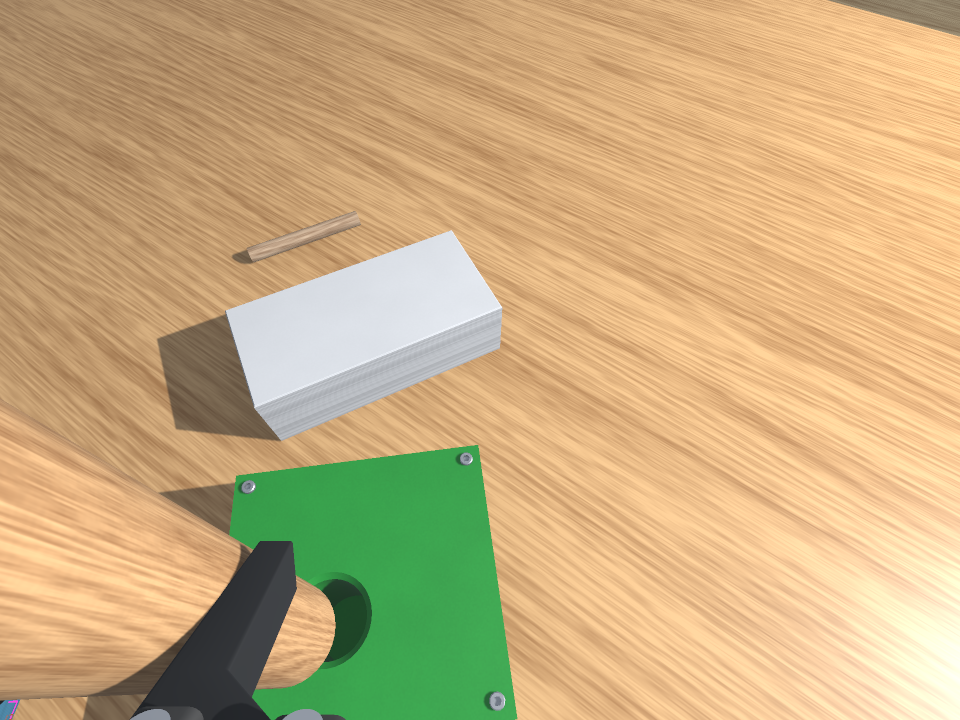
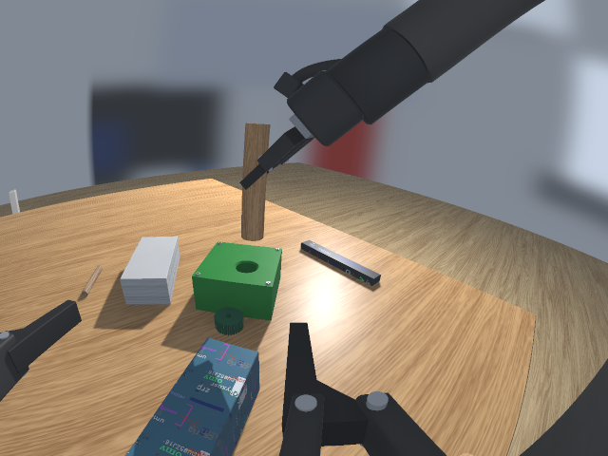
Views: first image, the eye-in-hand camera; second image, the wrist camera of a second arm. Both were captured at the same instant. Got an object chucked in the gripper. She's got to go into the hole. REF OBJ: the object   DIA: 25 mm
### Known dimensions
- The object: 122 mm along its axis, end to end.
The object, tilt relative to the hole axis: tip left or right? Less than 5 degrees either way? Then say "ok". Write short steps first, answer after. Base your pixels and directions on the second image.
Tip at (252, 236)
50 mm back along its center line: (253, 192)
If it were straight, that would be at (253, 192)
The difference has a component of 0.3 px right
At about 0.95 px/mm, that's 0.3 / 0.95 = 0.3 mm
Its back end leans asin(0.3 / 50) = 0° that way
=> ok
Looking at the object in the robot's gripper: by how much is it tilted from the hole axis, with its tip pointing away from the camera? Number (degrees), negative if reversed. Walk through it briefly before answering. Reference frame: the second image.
If it were straight, the object would be seen about 66° from end-on
It's seen about 67° from end-on
Its back end leans 67 - 66 = 1° away from the camera, so its tip points toward the camera
=> -1
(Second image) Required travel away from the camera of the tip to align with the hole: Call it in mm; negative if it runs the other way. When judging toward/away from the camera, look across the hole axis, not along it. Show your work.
The second image: tip at (252, 236), hole at (246, 266)
The first image: tip at (287, 632), hole at (328, 618)
Let g be the gap along the axis, d the offset away from the second image's camera, and s the offset to the right in the second image
s ≈ 6.6 mm
In the second image it looks 33.1 mm out along the axis: 0.87 g + 0.5 d - 0.01 s = 33.1
In the first image it looks 8.2 mm out along the axis: 0.27 g - 0.75 d - 0.61 s = 8.2
Solving: g = 39.3 mm, d = -2.1 mm
=> +2.1
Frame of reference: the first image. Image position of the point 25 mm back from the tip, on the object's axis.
(253, 623)
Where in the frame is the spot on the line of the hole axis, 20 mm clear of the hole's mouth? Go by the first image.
(311, 611)
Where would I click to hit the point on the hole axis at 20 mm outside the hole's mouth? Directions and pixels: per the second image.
(246, 251)
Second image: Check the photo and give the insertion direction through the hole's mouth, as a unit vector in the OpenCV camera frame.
[-0.09, 0.93, 0.36]
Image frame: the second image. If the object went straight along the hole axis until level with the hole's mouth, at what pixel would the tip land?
(252, 267)
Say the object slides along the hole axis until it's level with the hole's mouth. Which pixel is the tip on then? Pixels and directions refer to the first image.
(325, 642)
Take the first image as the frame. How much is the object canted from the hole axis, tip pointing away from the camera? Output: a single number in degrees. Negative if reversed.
+1
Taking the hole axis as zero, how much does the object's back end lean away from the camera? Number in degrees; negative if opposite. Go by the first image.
-1
